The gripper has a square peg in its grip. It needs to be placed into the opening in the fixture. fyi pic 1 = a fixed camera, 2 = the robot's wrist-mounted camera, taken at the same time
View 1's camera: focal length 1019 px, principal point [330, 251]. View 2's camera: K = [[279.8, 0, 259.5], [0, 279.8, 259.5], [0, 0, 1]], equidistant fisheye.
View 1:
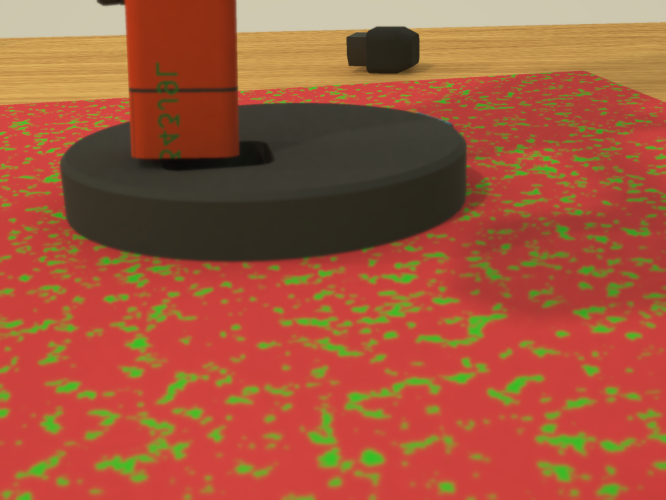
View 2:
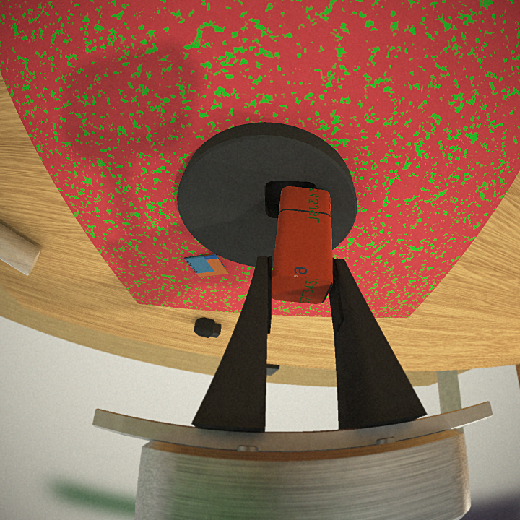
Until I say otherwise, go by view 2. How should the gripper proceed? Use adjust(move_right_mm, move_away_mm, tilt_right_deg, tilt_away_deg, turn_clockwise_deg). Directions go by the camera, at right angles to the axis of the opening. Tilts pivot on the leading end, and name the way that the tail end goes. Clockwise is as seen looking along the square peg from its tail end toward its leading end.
adjust(-6.3, -1.4, 3, -4, -2)
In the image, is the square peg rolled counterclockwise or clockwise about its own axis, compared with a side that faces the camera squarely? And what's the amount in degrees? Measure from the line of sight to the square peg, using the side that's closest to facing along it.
Clockwise, 5 deg
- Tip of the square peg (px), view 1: [186, 149]
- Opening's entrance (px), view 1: [216, 155]
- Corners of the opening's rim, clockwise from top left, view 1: [160, 146], [265, 139], [277, 164], [161, 172]
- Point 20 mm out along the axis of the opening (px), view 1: [209, 62]
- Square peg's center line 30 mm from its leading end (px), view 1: [181, 7]
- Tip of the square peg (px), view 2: [303, 205]
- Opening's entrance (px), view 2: [290, 201]
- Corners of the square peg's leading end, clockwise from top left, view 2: [281, 185], [331, 190], [323, 222], [279, 217]
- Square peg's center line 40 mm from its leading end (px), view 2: [300, 281]
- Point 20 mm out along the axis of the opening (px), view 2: [290, 232]
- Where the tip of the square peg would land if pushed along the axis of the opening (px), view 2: [303, 203]
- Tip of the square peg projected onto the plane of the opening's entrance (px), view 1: [186, 156]
